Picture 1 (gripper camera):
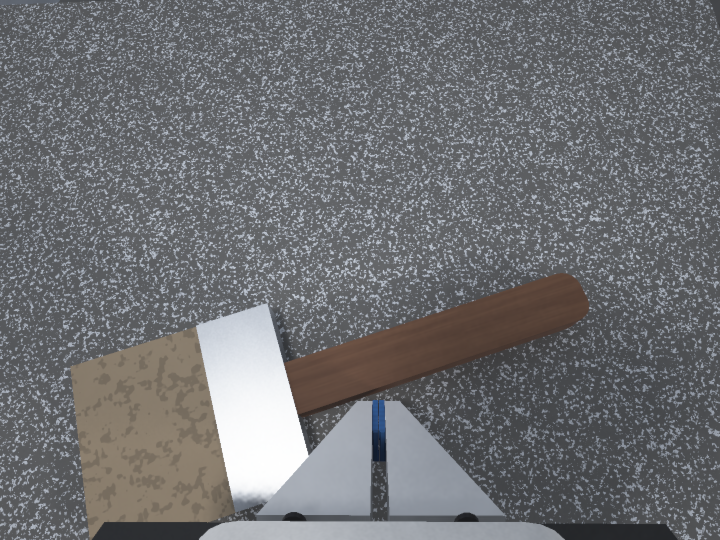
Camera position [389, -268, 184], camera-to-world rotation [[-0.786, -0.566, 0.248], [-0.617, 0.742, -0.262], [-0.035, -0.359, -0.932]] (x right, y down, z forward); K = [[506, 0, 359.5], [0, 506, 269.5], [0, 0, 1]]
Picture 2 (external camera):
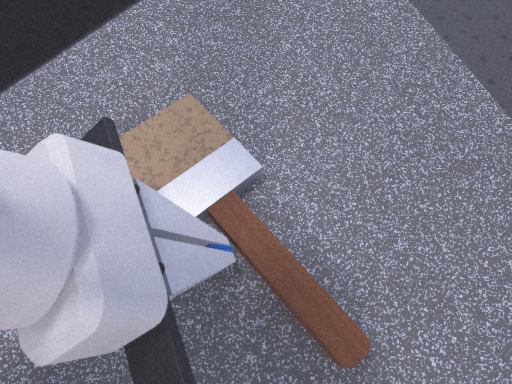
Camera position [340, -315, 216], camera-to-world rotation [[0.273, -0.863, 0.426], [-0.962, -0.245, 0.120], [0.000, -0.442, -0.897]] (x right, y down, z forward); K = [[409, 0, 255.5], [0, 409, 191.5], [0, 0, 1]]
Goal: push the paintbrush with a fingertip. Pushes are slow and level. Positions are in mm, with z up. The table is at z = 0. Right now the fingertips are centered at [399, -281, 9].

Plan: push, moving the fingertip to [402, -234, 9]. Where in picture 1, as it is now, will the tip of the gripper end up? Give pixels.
[279, 530]

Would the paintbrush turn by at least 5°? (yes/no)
yes

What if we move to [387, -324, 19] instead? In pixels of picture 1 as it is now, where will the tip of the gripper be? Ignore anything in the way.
[487, 329]
